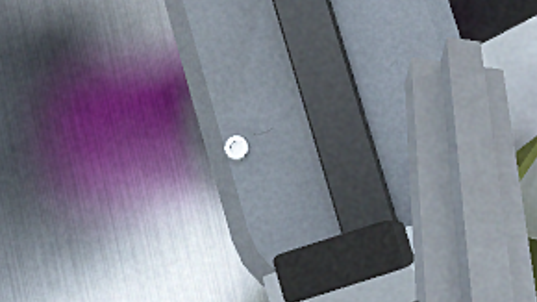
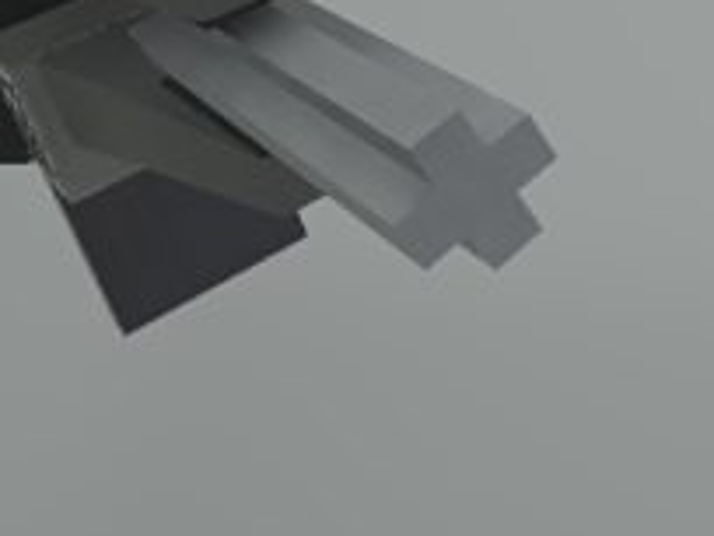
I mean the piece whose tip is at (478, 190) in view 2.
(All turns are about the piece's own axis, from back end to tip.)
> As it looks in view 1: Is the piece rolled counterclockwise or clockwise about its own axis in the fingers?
clockwise
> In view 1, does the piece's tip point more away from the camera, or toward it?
away
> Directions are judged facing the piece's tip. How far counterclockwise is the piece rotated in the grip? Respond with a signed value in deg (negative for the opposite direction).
12.5
